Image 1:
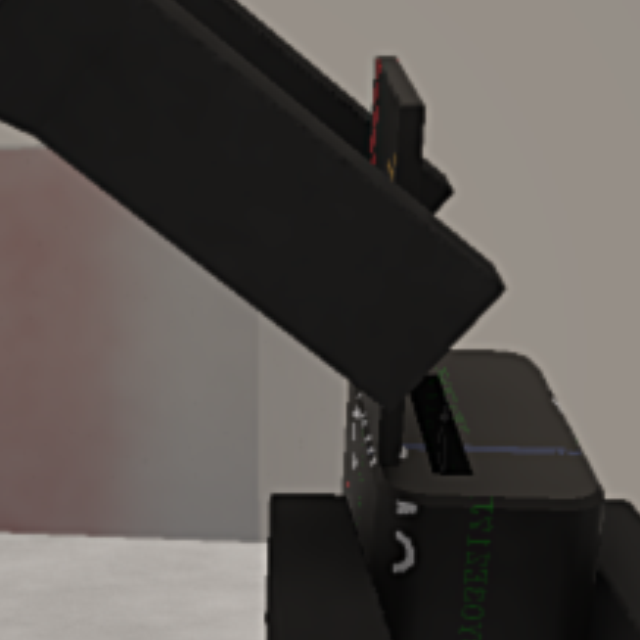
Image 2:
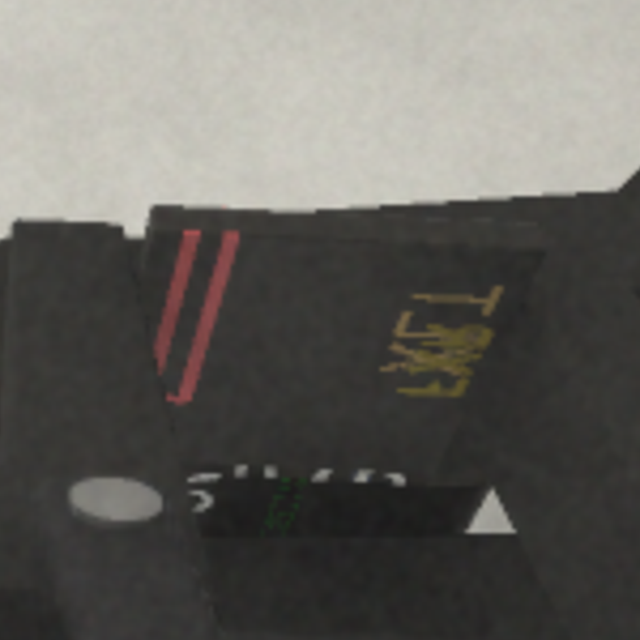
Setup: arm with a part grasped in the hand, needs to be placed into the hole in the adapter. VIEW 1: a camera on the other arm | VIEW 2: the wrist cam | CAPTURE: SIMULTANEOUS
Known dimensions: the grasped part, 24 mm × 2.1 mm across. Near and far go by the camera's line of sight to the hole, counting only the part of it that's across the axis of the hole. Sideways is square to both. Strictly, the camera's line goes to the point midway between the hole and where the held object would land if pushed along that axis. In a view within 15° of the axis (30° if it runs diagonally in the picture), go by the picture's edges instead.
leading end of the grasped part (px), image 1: (376, 415)
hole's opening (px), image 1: (436, 420)
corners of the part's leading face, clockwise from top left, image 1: (356, 371), (376, 371), (400, 466), (376, 465)
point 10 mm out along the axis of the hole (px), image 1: (443, 320)
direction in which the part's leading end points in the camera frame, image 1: [0.00, 0.94, 0.34]
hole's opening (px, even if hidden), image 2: (266, 387)
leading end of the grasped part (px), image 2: (263, 454)
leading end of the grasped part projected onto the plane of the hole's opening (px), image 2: (263, 455)
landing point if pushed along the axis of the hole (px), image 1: (376, 416)
